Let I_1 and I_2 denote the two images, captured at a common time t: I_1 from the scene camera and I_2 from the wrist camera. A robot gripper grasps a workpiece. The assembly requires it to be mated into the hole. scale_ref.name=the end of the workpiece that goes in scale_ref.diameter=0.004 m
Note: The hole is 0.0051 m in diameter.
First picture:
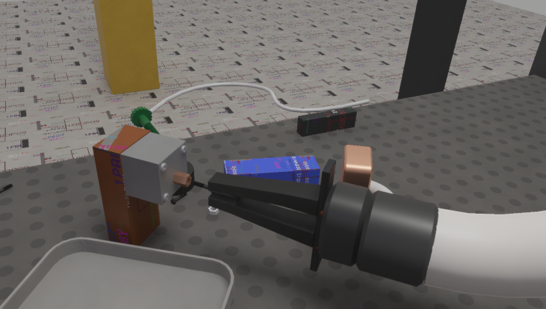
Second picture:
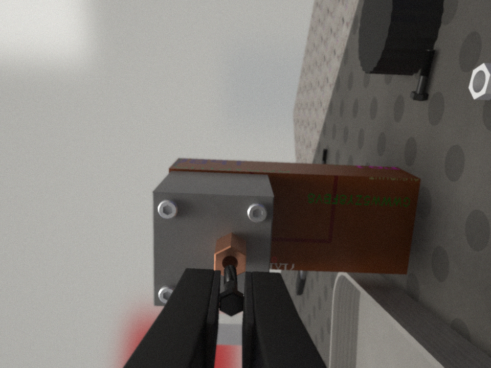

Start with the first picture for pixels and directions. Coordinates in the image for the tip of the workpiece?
[193, 182]
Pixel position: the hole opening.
[188, 181]
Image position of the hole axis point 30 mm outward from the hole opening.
[219, 189]
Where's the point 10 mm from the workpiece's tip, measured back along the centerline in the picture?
[204, 186]
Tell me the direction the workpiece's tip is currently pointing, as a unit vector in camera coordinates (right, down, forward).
[-0.93, -0.27, 0.26]
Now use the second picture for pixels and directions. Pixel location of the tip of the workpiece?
[230, 270]
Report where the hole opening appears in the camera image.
[230, 263]
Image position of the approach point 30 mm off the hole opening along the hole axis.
[226, 314]
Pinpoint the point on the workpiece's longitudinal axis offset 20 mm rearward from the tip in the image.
[231, 304]
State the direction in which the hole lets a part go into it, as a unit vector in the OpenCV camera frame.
[-0.01, -0.23, 0.97]
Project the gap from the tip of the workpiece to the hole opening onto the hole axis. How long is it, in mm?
5.1 mm
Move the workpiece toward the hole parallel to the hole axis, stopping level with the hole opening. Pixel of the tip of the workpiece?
[230, 263]
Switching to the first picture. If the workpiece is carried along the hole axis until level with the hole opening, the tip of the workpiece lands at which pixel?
[188, 181]
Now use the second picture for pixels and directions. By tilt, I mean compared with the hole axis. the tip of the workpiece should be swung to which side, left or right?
right
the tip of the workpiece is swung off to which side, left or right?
left
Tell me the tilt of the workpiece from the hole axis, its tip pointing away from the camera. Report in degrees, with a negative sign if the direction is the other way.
0
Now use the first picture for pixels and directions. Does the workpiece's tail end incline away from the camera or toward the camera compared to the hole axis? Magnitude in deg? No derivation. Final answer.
away, 2°
